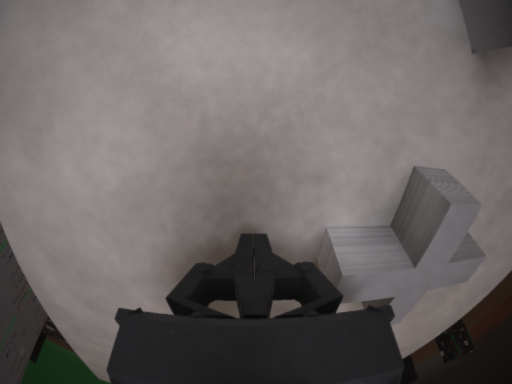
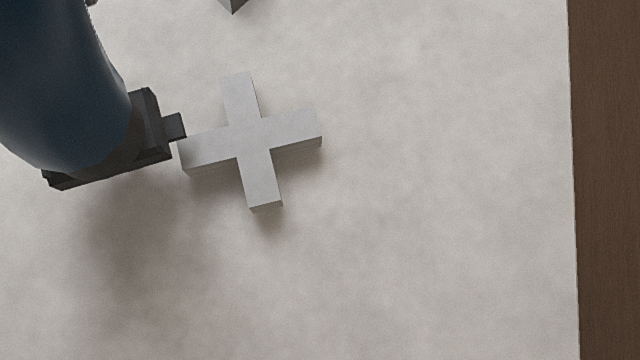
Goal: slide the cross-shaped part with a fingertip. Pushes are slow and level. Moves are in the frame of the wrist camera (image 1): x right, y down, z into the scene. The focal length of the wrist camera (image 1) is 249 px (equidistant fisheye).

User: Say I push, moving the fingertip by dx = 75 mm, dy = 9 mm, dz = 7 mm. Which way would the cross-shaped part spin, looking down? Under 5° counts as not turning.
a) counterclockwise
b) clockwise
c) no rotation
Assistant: c

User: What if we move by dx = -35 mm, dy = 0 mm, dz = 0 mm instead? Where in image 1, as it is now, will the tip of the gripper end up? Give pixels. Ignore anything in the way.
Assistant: (183, 244)
